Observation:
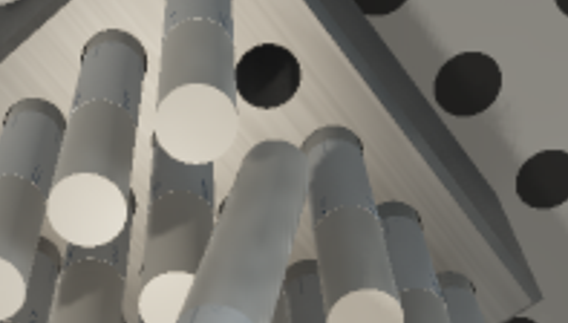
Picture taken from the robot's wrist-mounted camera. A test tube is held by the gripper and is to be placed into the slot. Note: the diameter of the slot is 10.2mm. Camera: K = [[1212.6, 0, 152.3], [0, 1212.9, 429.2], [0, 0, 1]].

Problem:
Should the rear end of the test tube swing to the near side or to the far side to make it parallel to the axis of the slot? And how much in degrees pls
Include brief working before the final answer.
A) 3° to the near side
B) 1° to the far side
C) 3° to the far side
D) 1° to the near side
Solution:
Tip at (276, 170)
30 mm back along its center line: (241, 272)
If it were straight, that would be at (289, 281)
The difference has a component of 12.9 px to the near side
At about 7.88 px/mm, that's 12.9 / 7.88 = 1.6 mm
Its rear end leans asin(1.6 / 30) = 3° that way, so its tip points to the far side
Final answer: C

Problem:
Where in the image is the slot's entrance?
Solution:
(267, 76)

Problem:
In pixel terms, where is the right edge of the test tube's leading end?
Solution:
(308, 168)

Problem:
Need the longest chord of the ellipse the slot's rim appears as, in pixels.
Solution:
68

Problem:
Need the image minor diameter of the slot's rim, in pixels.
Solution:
64

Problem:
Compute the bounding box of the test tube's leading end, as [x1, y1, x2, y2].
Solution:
[245, 140, 308, 200]

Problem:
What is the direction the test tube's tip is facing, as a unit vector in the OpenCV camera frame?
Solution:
[0.21, -0.55, 0.81]

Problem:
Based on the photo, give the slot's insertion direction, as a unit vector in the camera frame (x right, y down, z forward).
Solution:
[0.04, -0.58, 0.81]

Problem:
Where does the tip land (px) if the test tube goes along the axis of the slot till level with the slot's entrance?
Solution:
(267, 85)
